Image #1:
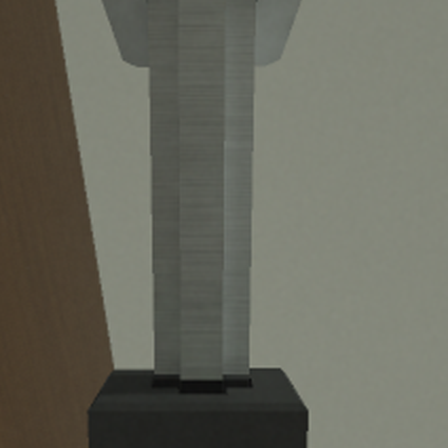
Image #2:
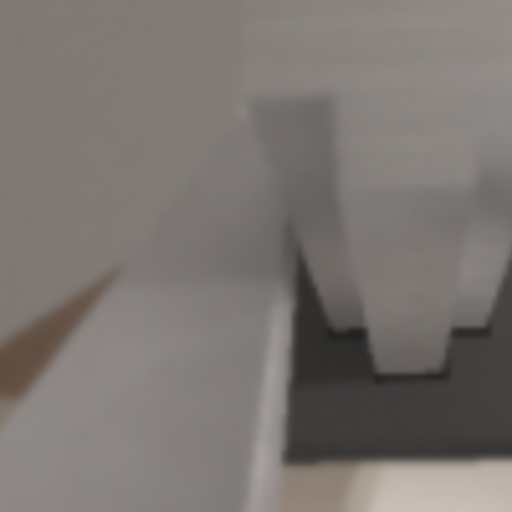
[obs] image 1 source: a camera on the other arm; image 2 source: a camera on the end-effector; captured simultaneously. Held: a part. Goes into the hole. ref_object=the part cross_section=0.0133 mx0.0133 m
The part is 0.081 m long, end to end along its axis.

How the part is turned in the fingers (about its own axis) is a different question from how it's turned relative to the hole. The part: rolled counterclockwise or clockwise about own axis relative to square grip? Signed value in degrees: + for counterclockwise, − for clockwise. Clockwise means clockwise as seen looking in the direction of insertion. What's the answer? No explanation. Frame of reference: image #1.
0.0

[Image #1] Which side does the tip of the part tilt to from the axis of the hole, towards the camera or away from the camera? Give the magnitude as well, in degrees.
0.0 degrees

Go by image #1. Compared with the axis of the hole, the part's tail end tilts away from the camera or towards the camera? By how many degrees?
0.0 degrees

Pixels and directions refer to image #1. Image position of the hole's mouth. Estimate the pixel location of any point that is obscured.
(201, 382)

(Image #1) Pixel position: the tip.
(201, 370)

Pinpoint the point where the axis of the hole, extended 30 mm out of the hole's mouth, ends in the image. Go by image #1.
(201, 164)

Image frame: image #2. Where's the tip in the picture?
(408, 295)

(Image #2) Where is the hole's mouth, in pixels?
(408, 298)

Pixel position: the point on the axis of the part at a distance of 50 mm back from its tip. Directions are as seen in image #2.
(406, 180)

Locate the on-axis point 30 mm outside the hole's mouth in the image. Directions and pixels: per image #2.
(407, 241)

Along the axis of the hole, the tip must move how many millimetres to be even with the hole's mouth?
1.8 mm

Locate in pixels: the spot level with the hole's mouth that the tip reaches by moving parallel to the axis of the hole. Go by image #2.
(408, 298)

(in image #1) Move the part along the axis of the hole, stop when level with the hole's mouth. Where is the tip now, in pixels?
(201, 382)
